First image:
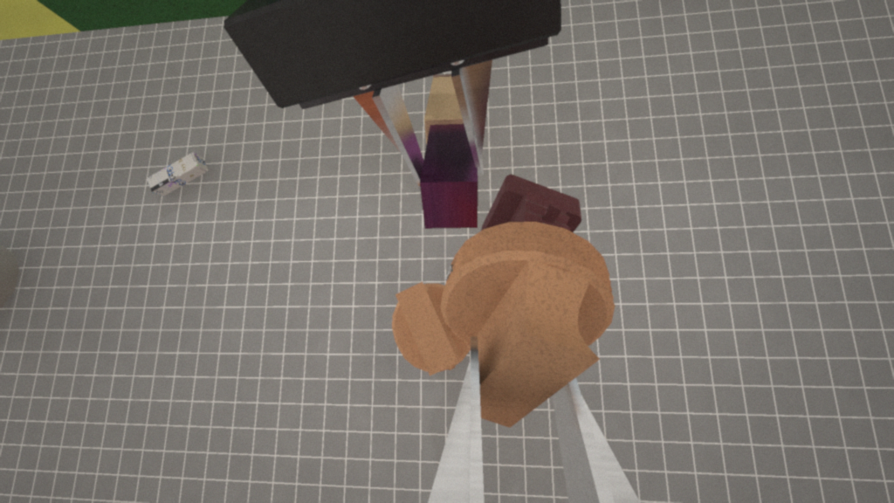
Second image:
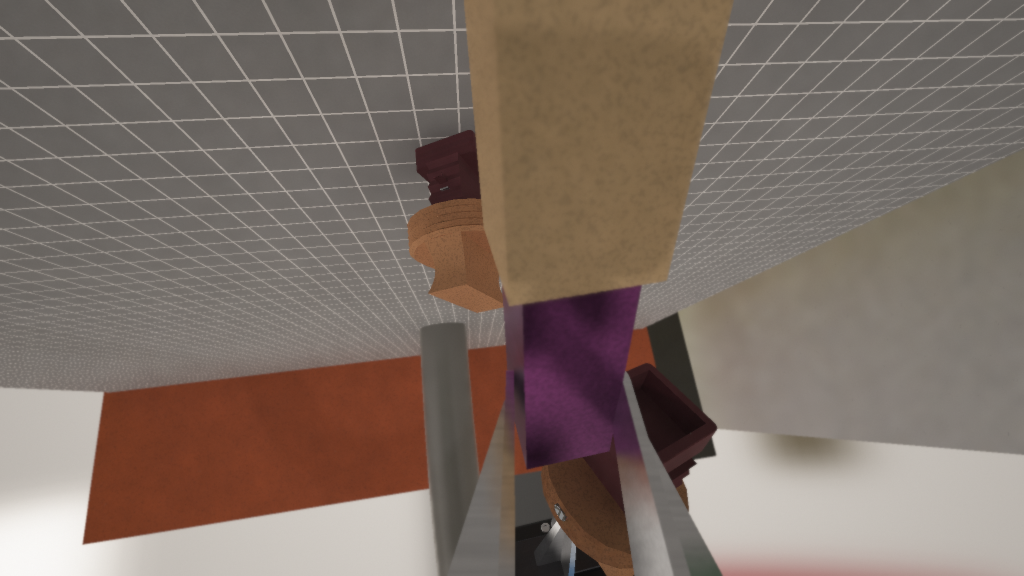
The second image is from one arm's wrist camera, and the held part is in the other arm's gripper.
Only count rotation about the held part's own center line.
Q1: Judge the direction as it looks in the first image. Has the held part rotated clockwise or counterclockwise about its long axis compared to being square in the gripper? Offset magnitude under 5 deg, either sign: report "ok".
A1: Clockwise
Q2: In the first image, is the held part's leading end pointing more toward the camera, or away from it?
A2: Away
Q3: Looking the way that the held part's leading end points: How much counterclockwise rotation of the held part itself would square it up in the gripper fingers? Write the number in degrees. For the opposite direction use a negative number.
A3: 19
